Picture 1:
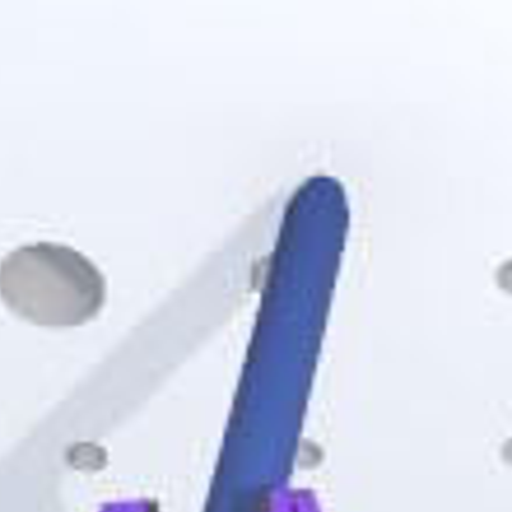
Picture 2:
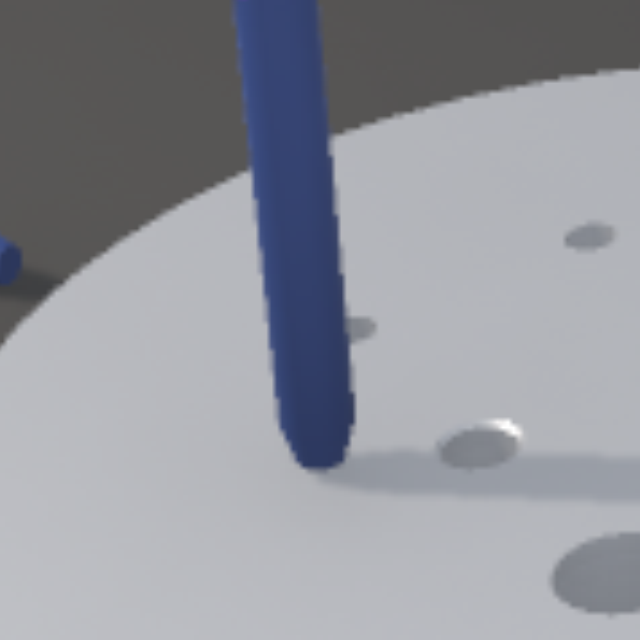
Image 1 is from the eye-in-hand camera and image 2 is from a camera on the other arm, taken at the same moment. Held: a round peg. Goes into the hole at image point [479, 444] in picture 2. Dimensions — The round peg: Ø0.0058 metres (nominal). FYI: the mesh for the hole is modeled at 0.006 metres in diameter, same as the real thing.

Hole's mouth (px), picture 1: [282, 281]
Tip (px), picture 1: [323, 192]
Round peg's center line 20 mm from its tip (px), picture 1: [285, 343]
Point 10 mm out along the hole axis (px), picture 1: [273, 351]
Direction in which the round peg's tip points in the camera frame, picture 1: [0.13, -0.66, 0.74]
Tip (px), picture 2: [320, 455]
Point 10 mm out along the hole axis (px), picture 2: [462, 328]
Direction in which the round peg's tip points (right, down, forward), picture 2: [0.10, 0.73, 0.68]
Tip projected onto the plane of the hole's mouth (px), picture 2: [322, 469]
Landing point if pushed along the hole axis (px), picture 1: [324, 184]

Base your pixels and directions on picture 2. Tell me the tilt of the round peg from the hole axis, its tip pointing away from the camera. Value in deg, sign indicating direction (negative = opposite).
4

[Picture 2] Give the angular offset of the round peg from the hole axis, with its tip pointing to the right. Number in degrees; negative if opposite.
-4

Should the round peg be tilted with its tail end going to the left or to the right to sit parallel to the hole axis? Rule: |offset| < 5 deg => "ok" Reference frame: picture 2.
ok

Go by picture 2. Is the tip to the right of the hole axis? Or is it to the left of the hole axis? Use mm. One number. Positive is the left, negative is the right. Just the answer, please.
11.8

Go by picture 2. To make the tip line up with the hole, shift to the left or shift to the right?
Right
